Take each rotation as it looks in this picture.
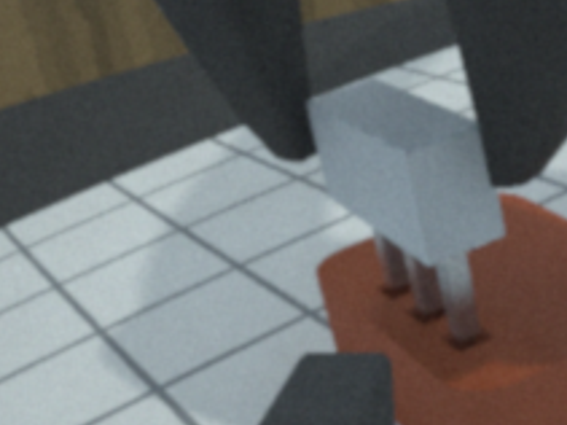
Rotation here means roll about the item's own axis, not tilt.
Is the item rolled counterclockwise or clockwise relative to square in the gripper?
Clockwise
